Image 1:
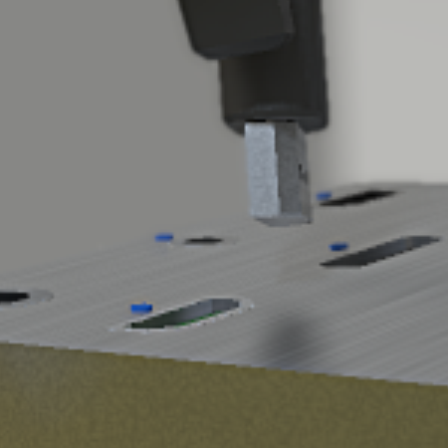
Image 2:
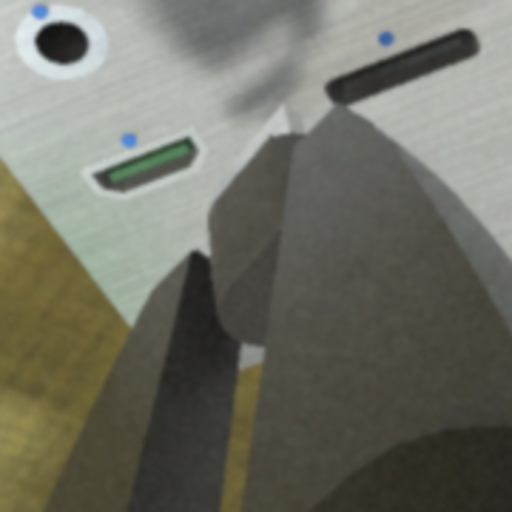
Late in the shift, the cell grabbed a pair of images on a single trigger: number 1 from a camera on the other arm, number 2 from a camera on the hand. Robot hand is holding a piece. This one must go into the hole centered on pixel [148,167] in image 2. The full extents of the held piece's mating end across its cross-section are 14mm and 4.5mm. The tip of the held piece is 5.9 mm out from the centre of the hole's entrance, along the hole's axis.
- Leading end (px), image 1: [283, 221]
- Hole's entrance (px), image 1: [190, 314]
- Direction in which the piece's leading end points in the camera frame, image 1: [0.06, 0.99, -0.11]
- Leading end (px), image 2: [262, 152]
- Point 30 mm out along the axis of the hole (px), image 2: [125, 349]
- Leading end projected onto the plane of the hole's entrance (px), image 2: [262, 122]
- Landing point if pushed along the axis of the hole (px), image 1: [286, 282]

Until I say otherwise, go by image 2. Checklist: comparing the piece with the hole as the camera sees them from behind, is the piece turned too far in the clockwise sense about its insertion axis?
No

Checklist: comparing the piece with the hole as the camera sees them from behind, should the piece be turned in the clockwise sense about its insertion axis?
Yes

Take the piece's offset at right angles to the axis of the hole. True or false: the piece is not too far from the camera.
True

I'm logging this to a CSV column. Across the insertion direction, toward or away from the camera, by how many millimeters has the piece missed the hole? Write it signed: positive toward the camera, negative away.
8.3

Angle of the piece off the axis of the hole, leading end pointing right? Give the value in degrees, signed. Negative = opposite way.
-4.6

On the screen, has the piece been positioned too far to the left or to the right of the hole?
It has been positioned too far to the right.

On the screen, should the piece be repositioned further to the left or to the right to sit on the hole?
It should be repositioned further to the left.

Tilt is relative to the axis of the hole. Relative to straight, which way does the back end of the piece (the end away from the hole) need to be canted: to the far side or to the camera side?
Far side
